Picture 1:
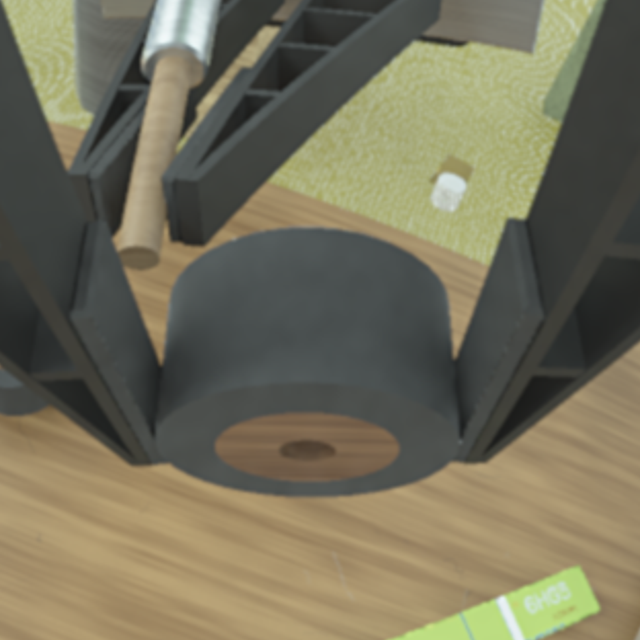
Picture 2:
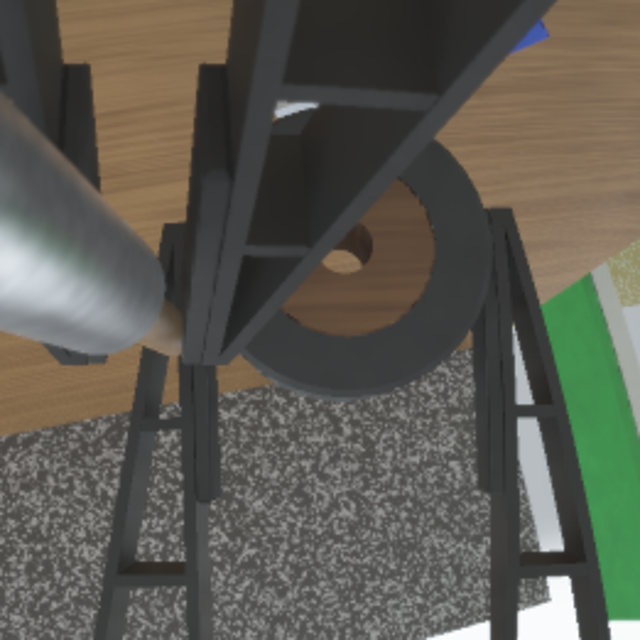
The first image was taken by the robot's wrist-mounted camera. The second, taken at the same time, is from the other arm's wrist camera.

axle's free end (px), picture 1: [138, 258]
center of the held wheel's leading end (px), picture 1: [309, 308]
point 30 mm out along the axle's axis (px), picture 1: [106, 503]
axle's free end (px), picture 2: [172, 333]
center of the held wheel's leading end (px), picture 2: [344, 245]
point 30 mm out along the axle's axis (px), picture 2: [203, 352]
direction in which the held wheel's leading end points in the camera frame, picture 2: [-0.19, 0.03, -0.98]
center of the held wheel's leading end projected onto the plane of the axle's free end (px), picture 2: [344, 242]
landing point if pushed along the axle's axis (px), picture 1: [309, 299]
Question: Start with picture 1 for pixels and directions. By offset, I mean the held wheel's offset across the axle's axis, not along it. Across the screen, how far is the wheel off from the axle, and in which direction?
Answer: 21.1 mm to the right
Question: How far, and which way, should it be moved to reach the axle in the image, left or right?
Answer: 21.1 mm left
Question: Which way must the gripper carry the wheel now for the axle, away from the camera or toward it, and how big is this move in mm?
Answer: Toward the camera, 6.3 mm.
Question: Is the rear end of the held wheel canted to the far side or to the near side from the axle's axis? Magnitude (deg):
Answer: near side, 1 degree
